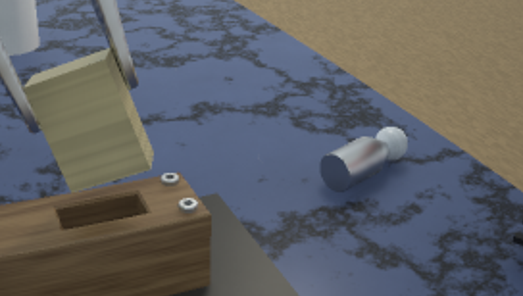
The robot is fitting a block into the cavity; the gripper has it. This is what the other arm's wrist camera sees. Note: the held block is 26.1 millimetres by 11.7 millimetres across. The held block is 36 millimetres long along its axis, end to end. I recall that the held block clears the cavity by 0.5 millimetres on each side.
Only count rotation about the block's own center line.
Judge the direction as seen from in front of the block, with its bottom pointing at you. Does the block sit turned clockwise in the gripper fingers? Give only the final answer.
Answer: no
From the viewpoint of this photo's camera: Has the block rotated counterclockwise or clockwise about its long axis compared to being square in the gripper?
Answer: clockwise
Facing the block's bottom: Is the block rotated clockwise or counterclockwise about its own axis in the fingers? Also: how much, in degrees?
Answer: counterclockwise, 22.1°
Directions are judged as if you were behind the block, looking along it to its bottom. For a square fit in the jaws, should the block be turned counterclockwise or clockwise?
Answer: counterclockwise
